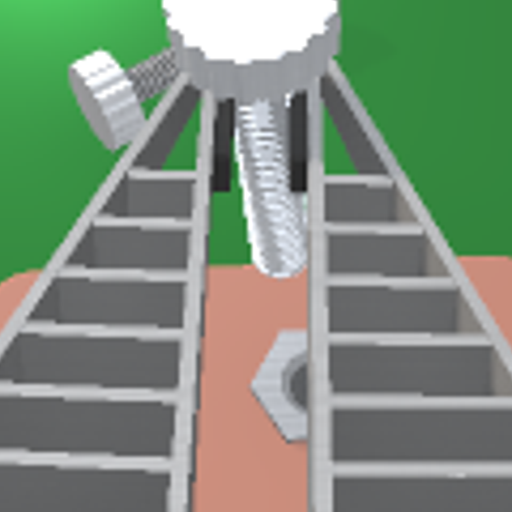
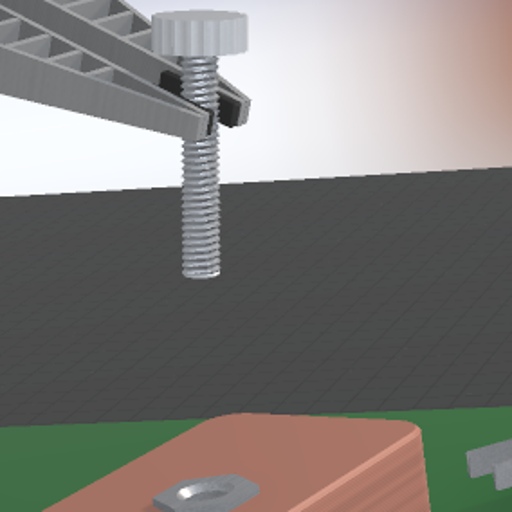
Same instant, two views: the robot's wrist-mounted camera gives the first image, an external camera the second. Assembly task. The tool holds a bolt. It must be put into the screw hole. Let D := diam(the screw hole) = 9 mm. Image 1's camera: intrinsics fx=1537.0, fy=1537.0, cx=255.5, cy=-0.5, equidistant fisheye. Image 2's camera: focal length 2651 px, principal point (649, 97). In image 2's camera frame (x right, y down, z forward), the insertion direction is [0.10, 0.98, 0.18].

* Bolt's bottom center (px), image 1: (281, 255)
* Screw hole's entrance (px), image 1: (318, 382)
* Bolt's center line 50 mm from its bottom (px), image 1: (253, 17)
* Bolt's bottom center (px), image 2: (201, 274)
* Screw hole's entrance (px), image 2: (205, 491)
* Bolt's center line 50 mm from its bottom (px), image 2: (199, 33)
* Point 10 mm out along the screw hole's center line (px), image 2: (199, 445)
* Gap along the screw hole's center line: 44 mm
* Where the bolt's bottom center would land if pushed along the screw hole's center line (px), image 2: (228, 480)
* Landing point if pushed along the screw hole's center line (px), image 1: (274, 378)

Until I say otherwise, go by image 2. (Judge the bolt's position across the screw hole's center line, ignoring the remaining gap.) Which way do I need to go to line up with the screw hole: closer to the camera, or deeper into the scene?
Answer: Closer to the camera.

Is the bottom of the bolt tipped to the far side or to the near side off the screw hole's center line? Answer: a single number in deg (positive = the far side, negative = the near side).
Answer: -1

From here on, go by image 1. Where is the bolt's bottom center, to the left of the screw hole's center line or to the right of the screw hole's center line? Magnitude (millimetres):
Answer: Left, 7 mm
